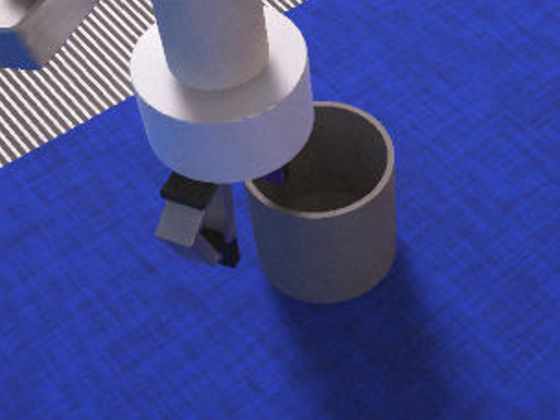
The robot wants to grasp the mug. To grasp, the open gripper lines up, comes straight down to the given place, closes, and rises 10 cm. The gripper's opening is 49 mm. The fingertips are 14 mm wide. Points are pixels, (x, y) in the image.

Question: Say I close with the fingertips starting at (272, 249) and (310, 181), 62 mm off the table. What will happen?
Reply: It's held firmly, and lifts cleanly.
